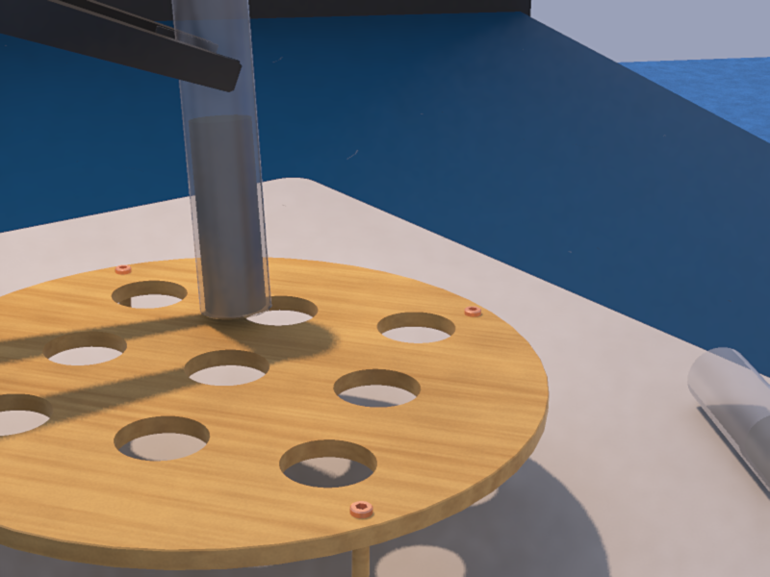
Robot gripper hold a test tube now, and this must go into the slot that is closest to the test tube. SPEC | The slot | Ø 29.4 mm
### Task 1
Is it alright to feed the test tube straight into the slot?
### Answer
Not yet. Tilt the test tube's back end 3° right and 8° towards the camera, pivoting on its tip. Shift the test tube 16.3 mm right and 4.5 mm away from the camera. Then push it straight in.
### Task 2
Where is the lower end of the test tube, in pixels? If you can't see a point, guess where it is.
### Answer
(236, 310)
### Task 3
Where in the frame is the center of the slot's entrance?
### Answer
(279, 310)
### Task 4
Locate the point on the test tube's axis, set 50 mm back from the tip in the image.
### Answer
(225, 179)
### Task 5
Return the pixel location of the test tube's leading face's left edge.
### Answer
(203, 313)
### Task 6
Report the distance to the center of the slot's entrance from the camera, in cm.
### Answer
50.6 cm
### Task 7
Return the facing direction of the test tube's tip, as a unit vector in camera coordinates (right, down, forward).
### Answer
[0.05, 0.97, 0.25]
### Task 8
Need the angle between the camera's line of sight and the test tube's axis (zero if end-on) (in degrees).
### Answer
75°
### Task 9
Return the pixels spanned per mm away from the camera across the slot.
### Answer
1.0
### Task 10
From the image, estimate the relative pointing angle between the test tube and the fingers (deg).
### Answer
69°
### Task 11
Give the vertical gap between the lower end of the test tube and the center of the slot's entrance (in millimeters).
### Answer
1.9 mm
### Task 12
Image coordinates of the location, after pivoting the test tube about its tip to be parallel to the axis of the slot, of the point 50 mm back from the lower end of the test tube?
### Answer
(232, 183)
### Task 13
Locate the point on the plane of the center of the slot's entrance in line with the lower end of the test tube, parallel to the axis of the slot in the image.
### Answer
(236, 315)
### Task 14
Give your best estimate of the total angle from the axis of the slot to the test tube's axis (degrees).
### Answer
8°
